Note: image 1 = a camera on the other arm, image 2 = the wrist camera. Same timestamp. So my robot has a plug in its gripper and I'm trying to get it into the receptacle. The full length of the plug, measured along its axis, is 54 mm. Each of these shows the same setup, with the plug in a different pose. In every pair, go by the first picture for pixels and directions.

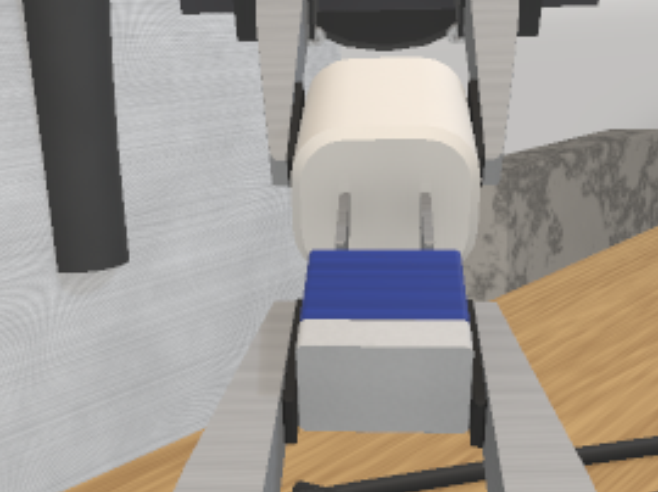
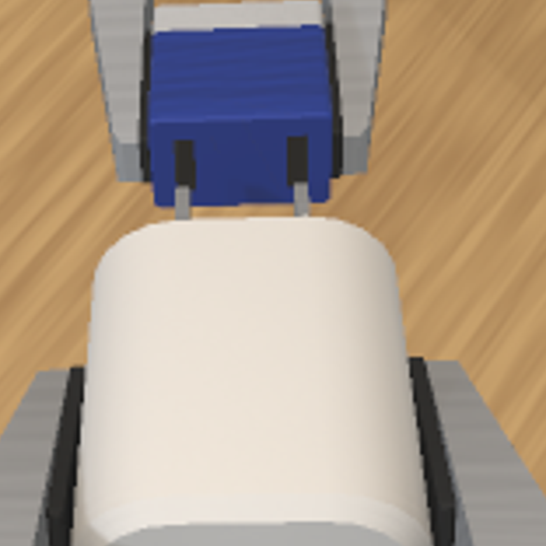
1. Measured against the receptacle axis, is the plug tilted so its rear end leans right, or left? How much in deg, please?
0°

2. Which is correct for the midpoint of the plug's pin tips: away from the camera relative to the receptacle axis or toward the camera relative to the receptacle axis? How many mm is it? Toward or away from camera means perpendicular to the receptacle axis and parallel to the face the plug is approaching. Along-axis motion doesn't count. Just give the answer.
0 mm

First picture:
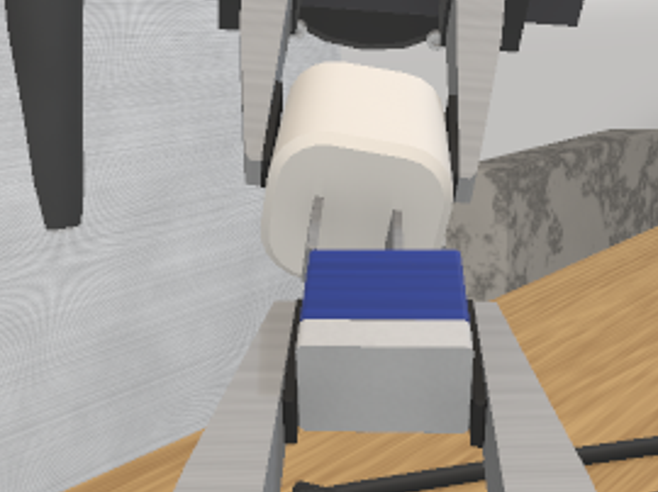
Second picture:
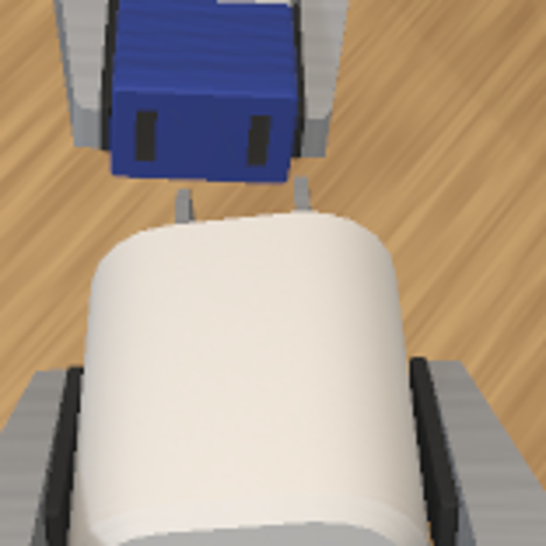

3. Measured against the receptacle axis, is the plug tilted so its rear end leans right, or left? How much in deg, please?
0°

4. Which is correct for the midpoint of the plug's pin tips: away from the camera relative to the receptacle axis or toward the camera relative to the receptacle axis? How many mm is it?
Away, 2 mm
